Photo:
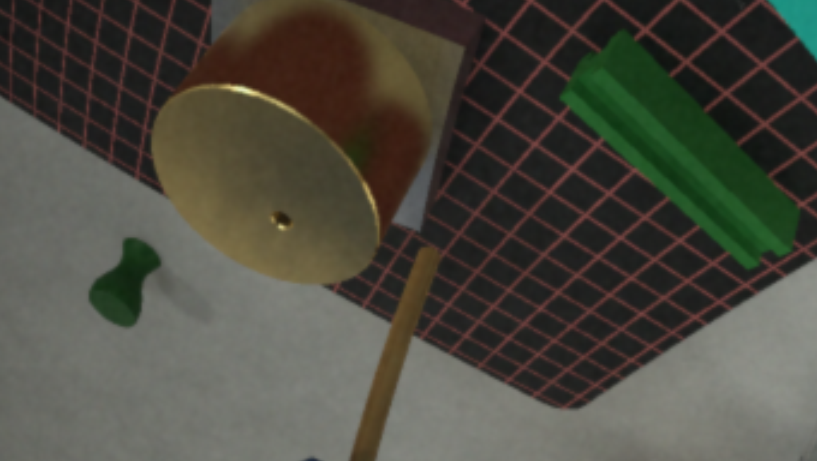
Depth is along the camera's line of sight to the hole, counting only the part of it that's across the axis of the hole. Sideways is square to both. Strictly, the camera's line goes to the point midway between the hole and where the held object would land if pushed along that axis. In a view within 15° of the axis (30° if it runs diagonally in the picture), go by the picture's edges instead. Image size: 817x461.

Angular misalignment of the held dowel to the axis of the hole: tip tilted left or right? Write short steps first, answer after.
Tip at [431, 251]
30 mm back along its center line: [378, 403]
If it were straight, that would be at [367, 399]
The difference has a component of 11.3 px right
At about 5.89 px/mm, that's 11.3 / 5.89 = 1.9 mm
Its rear end leans asin(1.9 / 30) = 4° that way, so its tip points left
Answer: left
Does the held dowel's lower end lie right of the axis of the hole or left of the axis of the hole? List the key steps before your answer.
Tip at [431, 251], hole at [281, 220]
Gap along the axis ≈ 7.6 mm
Pushed straight in, it lands at [447, 218]
Its miss has a component of 144.2 px right
Scale that way ≈ 4.9 px/mm
Offset = 144.2 / 4.9 = 29.4 mm
Answer: right
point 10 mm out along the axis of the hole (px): [259, 261]
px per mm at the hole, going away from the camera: 2.7
